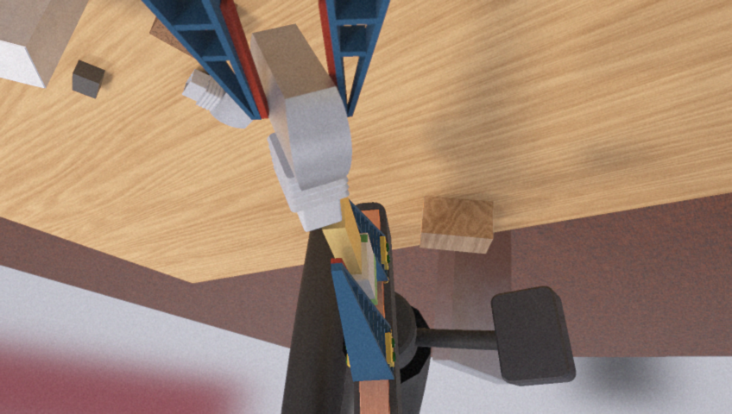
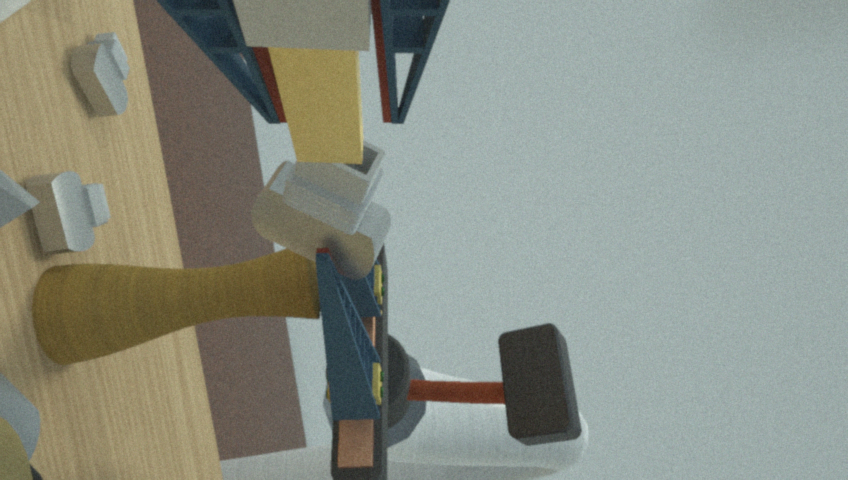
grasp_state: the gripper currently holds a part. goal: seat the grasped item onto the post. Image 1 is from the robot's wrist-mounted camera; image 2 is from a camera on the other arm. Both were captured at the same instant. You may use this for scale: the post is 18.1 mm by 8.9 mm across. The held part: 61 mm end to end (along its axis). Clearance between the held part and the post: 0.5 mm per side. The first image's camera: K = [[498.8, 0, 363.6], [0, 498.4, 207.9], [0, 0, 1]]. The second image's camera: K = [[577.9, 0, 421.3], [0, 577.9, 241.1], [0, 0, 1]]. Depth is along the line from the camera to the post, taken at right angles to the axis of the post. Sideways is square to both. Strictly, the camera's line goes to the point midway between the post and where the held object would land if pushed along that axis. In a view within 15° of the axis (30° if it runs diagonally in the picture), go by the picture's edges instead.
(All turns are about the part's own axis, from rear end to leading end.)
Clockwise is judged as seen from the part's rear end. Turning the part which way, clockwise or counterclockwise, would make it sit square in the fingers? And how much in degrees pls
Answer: clockwise, 21.6°
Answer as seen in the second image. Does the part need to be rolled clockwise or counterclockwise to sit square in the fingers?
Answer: counterclockwise
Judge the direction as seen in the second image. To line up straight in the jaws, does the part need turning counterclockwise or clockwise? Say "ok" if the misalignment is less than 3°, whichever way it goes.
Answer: counterclockwise
